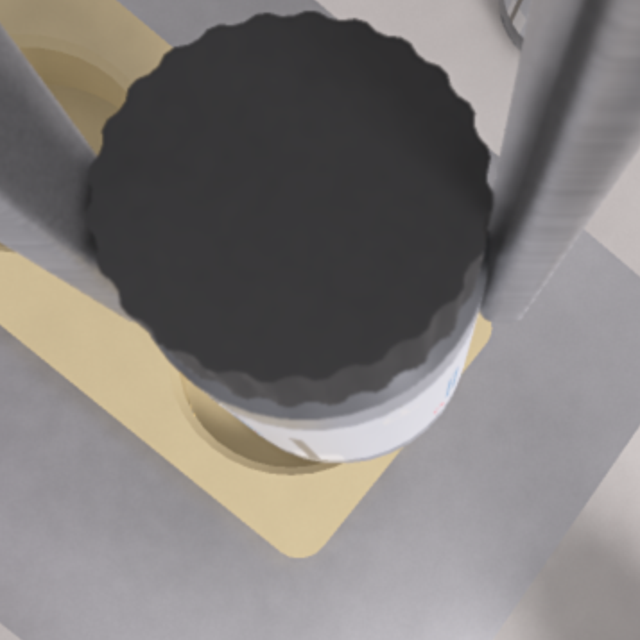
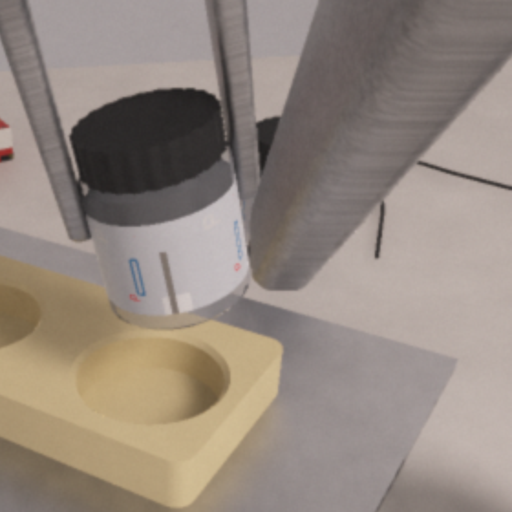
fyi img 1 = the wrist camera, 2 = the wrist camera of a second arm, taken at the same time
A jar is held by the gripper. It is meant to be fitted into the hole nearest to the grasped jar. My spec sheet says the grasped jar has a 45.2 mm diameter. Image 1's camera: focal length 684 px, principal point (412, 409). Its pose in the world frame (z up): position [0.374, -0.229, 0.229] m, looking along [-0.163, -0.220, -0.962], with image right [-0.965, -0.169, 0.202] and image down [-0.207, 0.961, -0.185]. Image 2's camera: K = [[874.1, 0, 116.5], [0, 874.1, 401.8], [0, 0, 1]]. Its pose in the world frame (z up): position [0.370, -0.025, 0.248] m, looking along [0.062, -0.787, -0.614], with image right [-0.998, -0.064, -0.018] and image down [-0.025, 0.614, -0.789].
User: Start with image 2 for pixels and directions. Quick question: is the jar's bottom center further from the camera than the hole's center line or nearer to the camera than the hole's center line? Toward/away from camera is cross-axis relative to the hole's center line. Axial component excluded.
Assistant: nearer
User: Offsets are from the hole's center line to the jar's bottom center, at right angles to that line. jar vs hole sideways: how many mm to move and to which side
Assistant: 9.5 mm, left
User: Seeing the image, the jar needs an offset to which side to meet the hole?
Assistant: The left
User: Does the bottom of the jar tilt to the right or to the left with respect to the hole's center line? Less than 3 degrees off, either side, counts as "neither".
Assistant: right
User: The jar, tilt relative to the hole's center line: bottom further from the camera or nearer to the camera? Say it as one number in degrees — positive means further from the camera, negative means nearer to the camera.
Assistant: 1.1
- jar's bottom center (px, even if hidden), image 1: (343, 345)
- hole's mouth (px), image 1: (292, 357)
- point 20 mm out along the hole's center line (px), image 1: (295, 332)
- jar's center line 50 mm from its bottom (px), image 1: (301, 219)
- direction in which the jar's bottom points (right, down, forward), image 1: [0.00, 0.20, 0.98]
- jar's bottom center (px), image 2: (180, 292)
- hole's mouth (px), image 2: (149, 373)
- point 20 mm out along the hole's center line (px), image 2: (150, 325)
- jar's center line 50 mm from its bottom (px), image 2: (148, 143)
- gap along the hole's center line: 36.1 mm
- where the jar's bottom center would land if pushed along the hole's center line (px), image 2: (177, 383)
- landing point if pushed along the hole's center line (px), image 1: (327, 386)
